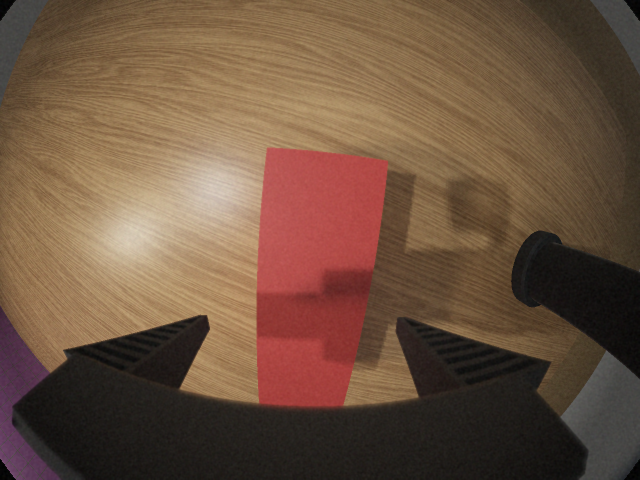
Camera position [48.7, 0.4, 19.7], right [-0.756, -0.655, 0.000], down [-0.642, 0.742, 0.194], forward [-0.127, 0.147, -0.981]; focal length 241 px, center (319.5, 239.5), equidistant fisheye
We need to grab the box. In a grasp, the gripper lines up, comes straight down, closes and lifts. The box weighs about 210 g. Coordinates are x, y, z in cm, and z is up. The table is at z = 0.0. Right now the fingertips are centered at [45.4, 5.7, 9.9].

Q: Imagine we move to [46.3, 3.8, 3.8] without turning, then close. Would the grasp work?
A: Yes.
